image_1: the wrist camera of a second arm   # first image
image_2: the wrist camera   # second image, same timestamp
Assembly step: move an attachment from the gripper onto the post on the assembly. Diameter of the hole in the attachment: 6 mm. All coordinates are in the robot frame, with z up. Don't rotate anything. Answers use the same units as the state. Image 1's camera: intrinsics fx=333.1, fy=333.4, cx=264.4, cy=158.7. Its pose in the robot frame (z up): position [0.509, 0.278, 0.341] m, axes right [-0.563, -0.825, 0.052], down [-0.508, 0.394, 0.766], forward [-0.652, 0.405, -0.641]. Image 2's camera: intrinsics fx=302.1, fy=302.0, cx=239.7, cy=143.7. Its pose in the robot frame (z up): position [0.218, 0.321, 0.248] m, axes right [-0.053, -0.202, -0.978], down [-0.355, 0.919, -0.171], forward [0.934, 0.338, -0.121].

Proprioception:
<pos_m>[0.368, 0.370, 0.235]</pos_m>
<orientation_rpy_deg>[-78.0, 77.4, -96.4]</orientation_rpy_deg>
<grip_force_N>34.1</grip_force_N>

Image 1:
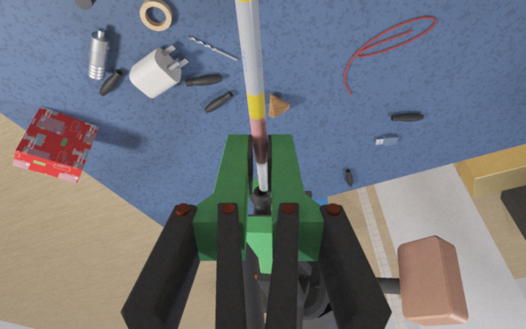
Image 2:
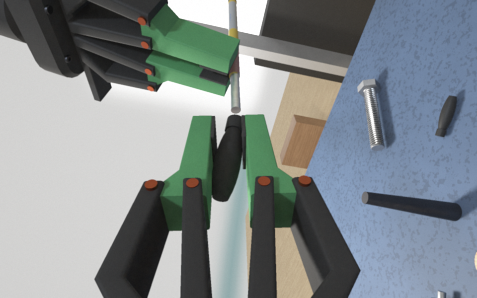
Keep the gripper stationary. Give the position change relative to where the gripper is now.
[0.000, 0.000, 0.000]
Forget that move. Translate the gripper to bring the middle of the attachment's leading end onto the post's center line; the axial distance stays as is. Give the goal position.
[0.367, 0.368, 0.235]
